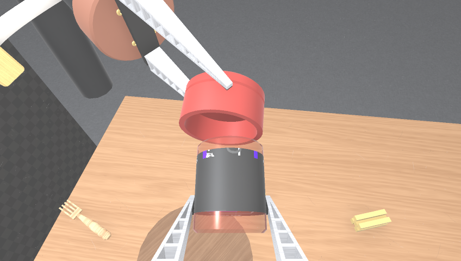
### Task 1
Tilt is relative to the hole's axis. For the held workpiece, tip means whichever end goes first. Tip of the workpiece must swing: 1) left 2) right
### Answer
2
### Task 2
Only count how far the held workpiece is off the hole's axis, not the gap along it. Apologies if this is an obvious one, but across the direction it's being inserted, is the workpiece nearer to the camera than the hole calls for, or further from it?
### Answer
further
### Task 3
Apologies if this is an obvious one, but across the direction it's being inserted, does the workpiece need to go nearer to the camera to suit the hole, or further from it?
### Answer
nearer
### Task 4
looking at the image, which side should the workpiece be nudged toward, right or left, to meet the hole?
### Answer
left
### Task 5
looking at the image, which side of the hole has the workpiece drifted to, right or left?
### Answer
right
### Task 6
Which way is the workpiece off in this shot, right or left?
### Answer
It's off to the right.
